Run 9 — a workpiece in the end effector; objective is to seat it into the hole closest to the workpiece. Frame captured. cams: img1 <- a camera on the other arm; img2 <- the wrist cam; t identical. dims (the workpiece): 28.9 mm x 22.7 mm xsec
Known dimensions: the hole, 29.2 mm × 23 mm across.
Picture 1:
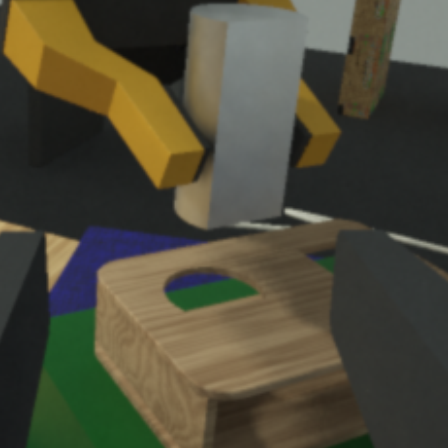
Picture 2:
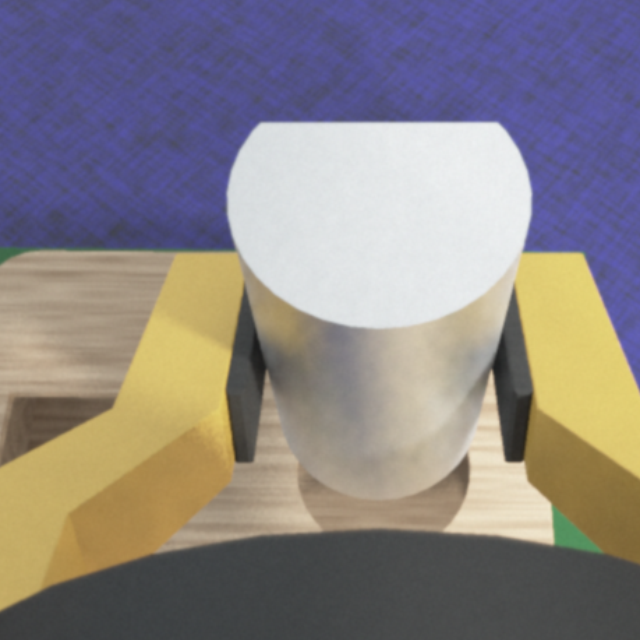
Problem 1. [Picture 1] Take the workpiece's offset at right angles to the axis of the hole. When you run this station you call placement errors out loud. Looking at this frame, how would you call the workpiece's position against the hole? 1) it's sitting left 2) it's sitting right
2
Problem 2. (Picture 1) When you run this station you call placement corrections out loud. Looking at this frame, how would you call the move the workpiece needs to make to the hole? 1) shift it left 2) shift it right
1
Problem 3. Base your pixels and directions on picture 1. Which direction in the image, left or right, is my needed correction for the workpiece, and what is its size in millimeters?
Left, 1.2 mm
